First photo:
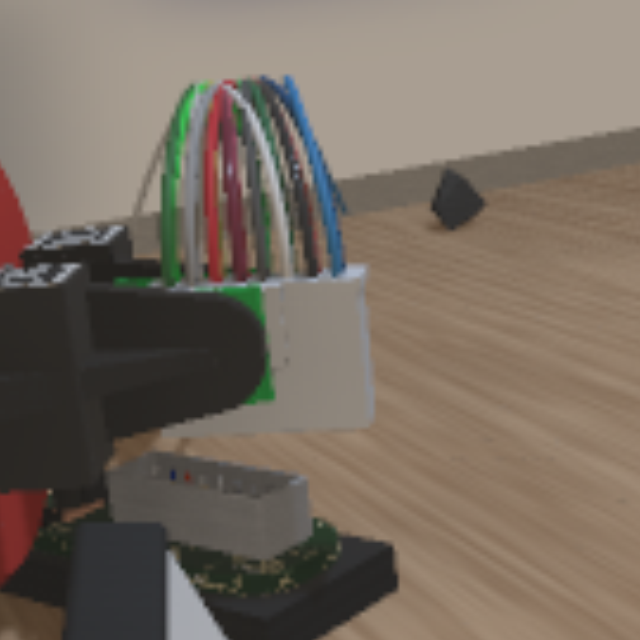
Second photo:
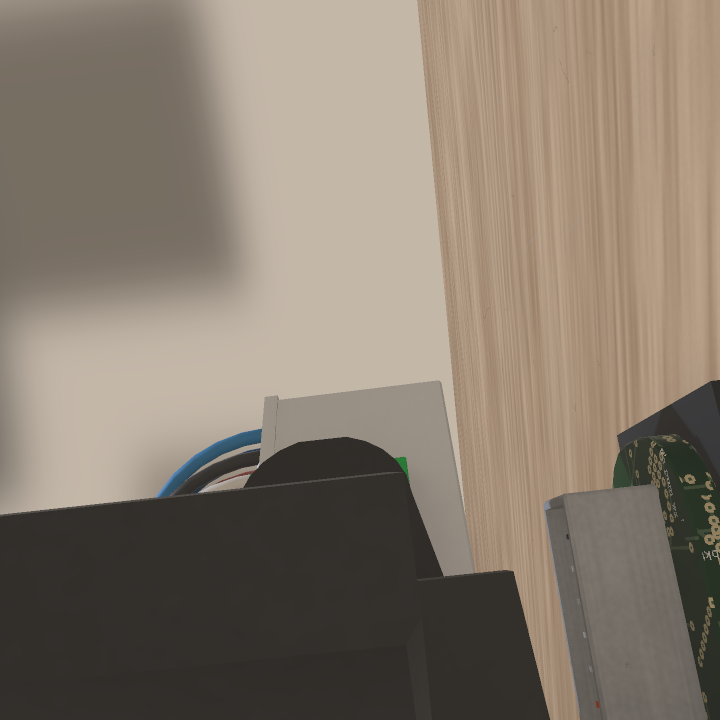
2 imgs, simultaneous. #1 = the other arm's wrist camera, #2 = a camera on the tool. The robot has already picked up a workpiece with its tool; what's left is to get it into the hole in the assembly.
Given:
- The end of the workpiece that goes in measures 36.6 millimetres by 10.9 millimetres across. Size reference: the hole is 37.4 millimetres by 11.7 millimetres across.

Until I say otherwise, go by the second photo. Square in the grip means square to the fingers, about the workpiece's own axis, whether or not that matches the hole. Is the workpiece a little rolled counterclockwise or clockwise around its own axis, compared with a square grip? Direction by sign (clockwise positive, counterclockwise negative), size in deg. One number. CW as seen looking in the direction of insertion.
2

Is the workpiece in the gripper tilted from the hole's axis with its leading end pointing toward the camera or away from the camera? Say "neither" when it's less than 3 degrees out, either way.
neither

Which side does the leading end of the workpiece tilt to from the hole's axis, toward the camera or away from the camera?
toward

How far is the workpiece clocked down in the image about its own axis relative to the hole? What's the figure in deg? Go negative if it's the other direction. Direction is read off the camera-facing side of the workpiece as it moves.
-31

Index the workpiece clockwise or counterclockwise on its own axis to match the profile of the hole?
clockwise

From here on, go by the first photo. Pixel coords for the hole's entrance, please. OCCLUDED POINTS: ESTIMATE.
(203,473)

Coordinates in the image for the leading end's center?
(269,425)

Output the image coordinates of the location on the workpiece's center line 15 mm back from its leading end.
(260,343)

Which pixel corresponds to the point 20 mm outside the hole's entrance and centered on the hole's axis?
(189,371)

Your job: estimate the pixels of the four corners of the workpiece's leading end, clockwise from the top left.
(175,421), (375,411), (369,429), (161,439)

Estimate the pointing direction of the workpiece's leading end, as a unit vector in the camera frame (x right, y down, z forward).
[0.10, 0.97, 0.21]

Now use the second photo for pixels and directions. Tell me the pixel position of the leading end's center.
(460,504)

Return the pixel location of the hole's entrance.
(579,655)

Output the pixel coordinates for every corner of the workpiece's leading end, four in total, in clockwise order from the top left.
(441,380), (482,613), (484,657), (444,428)

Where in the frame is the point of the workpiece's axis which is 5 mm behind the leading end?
(423,508)

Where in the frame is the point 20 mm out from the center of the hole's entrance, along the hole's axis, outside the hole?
(423,670)

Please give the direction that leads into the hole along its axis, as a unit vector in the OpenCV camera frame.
[0.99, -0.12, -0.04]

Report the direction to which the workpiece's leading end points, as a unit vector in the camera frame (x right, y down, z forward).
[0.99, -0.12, -0.07]

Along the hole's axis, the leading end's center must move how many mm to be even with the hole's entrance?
13 mm

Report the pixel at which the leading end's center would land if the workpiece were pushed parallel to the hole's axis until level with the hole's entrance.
(554,494)

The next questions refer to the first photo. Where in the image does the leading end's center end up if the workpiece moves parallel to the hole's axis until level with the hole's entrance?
(277,491)

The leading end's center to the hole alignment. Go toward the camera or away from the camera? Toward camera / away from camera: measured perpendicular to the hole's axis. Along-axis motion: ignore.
away

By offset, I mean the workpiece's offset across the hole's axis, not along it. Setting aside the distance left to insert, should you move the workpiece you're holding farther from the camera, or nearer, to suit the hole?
Farther
